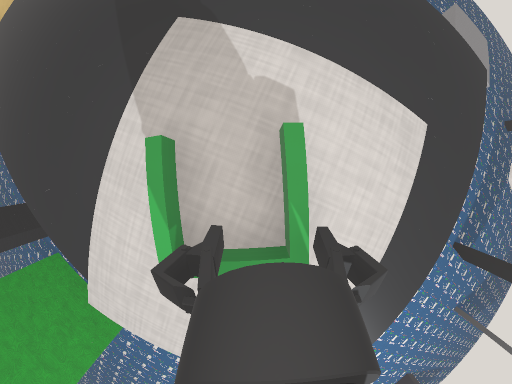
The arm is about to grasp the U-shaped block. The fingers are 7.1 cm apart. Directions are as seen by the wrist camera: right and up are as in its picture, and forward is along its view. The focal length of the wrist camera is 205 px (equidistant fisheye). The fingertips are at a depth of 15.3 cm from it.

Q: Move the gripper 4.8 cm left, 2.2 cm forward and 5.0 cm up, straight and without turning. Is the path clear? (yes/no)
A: no
